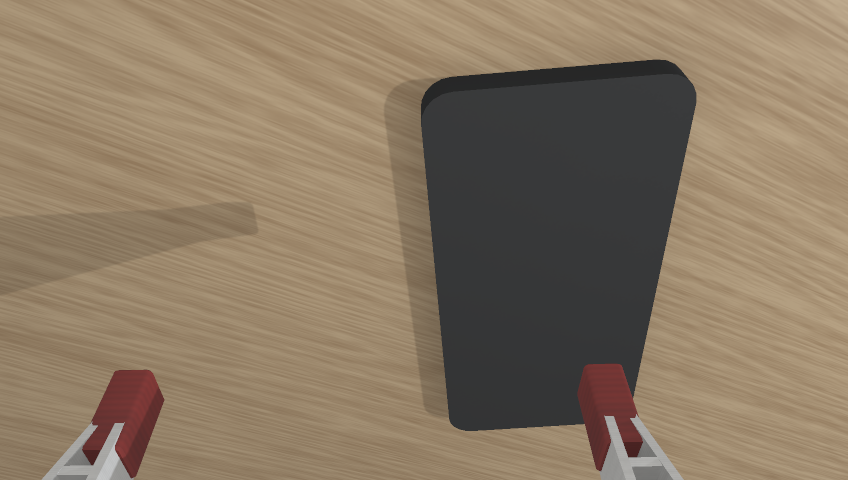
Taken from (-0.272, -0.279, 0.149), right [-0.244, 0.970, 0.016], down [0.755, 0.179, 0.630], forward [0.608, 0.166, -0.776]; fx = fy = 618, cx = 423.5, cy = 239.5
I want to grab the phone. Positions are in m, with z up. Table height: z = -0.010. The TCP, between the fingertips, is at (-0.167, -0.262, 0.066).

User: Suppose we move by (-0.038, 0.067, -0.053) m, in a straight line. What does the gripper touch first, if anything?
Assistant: Nothing

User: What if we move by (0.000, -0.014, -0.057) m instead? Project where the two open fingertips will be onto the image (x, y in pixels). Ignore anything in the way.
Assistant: (170, 212) and (489, 209)
